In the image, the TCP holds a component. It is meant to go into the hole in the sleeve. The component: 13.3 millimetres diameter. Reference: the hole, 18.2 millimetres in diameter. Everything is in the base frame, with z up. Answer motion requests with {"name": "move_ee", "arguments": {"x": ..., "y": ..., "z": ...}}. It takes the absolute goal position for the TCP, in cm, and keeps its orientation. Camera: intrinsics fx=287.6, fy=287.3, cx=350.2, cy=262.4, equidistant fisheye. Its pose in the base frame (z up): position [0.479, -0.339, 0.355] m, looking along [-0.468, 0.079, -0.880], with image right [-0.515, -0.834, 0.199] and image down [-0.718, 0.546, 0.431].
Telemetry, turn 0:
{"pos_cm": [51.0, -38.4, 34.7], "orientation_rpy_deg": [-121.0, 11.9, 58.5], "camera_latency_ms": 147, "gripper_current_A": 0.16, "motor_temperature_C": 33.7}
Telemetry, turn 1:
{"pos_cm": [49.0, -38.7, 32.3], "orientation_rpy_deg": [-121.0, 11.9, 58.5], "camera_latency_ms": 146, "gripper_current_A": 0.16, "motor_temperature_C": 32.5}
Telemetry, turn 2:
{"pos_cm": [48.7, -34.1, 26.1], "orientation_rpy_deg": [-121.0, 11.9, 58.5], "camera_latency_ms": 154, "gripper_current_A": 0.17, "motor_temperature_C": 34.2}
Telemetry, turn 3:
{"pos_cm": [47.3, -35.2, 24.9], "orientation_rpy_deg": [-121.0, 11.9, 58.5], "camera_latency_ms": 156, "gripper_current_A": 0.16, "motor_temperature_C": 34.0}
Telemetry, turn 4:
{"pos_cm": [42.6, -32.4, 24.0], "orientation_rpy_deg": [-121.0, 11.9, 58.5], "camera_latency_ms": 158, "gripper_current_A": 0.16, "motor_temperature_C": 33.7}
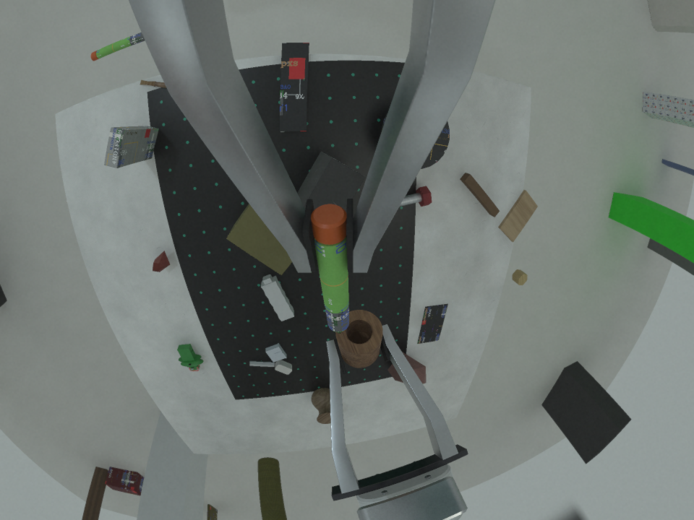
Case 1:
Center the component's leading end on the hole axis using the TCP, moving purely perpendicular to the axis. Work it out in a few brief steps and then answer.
Now at [42.6, -32.4, 24.0]
Move by [-0.5, -1.3, -0.1]
x: 42.6 - 0.5 = 42.1
y: -32.4 - 1.3 = -33.7
z: 24.0 - 0.1 = 23.9
Answer: {"name": "move_ee", "arguments": {"x": 42.1, "y": -33.7, "z": 23.9}}
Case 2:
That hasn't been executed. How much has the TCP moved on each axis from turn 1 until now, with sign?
[-6.4, 6.3, -8.3]
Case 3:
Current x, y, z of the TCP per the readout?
[42.6, -32.4, 24.0]
